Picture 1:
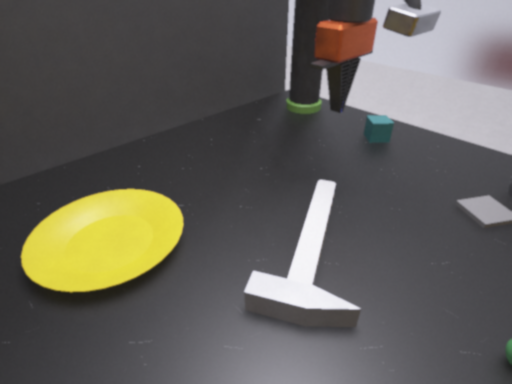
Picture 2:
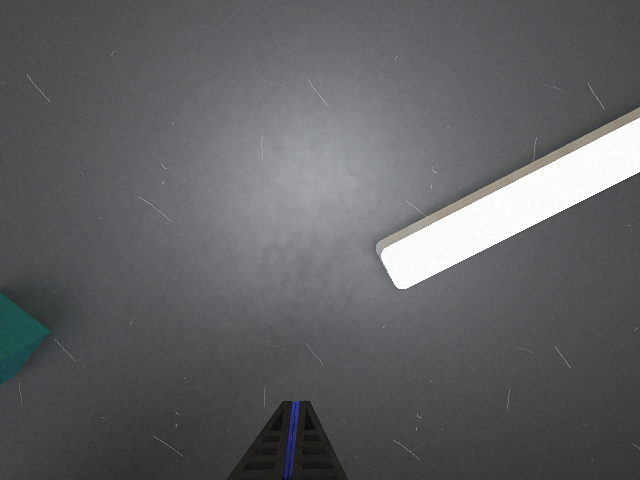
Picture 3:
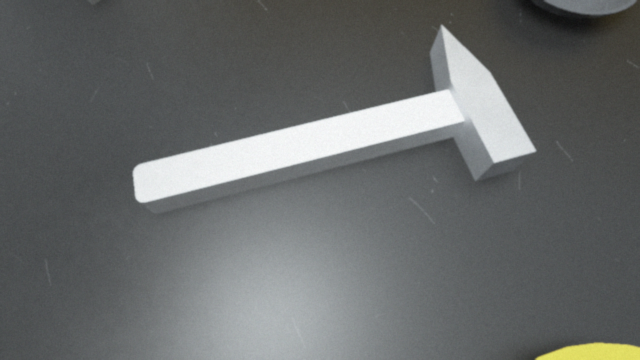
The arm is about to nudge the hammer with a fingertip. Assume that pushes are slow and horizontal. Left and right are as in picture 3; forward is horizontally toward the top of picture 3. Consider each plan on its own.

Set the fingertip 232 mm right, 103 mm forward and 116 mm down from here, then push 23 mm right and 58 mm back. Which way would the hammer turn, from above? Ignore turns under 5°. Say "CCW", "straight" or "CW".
CCW

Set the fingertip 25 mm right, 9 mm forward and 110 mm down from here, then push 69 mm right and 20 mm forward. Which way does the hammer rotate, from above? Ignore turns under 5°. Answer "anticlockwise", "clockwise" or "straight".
straight

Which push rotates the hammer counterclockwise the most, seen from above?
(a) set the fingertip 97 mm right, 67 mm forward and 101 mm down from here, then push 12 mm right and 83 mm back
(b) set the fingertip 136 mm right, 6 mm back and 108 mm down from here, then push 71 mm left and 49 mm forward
(a)

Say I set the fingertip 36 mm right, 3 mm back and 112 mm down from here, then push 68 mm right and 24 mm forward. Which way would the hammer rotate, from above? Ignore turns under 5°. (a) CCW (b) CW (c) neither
c
